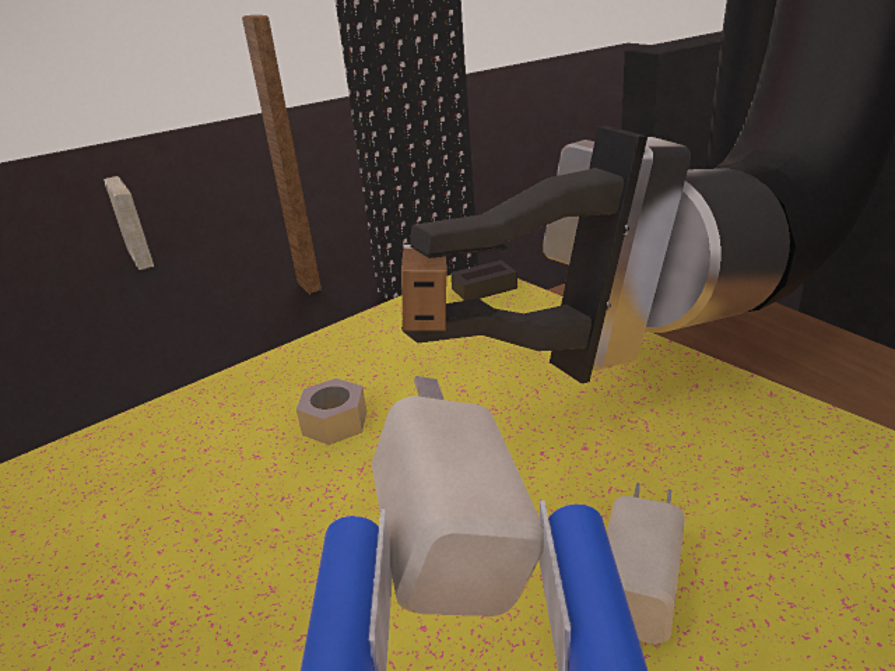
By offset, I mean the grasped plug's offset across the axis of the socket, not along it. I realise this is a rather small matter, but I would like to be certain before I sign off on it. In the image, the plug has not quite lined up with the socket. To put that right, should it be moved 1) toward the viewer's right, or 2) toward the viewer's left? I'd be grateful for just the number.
1
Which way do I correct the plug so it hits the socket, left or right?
right
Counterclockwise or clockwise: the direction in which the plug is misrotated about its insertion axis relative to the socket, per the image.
clockwise
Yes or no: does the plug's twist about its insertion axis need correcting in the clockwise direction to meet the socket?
No
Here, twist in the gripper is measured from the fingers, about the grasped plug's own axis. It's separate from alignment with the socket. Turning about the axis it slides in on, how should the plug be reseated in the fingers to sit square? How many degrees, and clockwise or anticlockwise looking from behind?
21.1 degrees anticlockwise
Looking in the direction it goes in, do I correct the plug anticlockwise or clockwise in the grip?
anticlockwise
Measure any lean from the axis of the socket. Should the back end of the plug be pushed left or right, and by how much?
Left, 11.3°
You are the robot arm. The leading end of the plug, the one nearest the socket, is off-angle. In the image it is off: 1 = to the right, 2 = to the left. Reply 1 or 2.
2
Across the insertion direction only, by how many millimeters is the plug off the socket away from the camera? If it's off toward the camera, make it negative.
+4 mm
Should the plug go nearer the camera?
Yes
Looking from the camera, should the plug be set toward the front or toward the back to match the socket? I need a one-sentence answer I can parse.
It should be set toward the front.
